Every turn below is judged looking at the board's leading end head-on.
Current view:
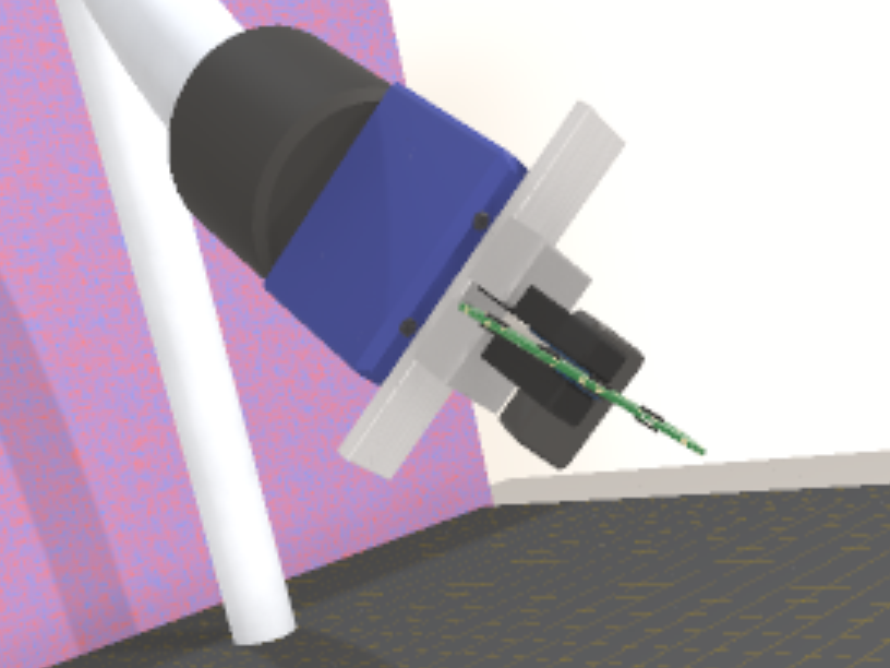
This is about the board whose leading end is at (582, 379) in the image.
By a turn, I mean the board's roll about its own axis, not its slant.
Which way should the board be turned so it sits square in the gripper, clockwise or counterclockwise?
clockwise

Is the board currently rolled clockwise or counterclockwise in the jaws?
counterclockwise
